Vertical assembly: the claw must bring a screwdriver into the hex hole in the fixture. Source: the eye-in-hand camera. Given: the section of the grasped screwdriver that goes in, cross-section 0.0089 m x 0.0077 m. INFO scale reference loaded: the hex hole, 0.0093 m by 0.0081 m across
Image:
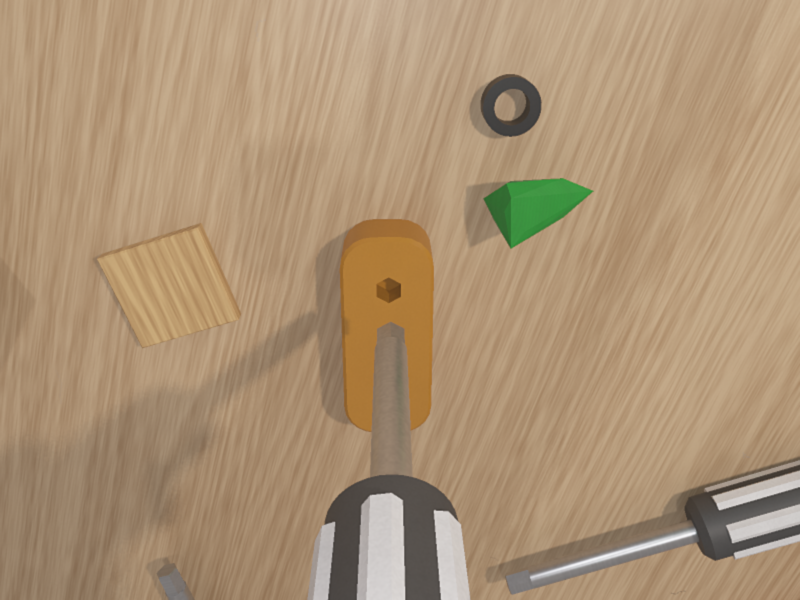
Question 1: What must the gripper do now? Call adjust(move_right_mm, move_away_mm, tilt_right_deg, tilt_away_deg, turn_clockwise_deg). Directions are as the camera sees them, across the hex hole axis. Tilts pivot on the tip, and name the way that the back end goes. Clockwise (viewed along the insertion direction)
adjust(-0.6, 0.5, 0, -1, 0)
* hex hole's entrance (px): [388, 290]
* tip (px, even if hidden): [390, 334]
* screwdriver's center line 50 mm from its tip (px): [391, 435]
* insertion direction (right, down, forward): [-0.01, -0.40, 0.92]
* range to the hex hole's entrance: 24.5 cm
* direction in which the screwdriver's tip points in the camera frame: [-0.01, -0.41, 0.91]
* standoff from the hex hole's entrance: 3.37 cm
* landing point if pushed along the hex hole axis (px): [390, 289]
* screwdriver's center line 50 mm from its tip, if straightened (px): [391, 433]
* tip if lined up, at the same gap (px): [388, 336]
